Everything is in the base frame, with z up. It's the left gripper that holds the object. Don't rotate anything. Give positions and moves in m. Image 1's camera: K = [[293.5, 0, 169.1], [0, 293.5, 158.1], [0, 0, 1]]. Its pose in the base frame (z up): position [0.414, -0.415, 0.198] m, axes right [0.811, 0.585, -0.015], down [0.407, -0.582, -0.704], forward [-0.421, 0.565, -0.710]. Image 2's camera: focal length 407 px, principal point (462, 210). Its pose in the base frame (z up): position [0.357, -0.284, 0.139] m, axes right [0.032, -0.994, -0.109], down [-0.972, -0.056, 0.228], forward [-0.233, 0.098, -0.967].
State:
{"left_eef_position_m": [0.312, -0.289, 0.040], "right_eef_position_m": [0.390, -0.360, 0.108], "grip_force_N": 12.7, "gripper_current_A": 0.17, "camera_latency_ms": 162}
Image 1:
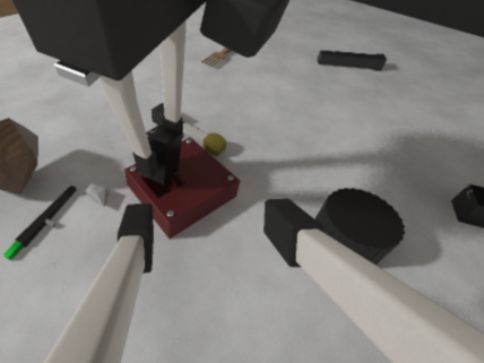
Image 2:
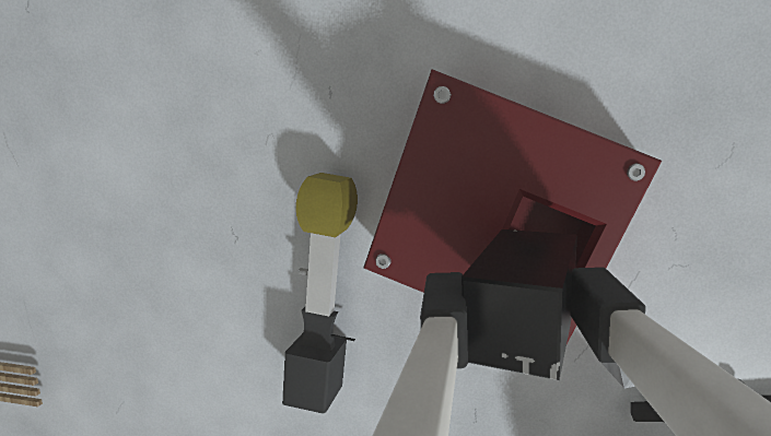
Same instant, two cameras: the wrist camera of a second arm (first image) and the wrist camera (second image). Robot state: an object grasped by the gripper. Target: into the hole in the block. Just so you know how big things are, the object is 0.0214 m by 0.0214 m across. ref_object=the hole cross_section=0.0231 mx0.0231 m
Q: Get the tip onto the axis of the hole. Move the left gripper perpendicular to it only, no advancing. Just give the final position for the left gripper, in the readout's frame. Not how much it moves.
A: [0.317, -0.291, 0.040]
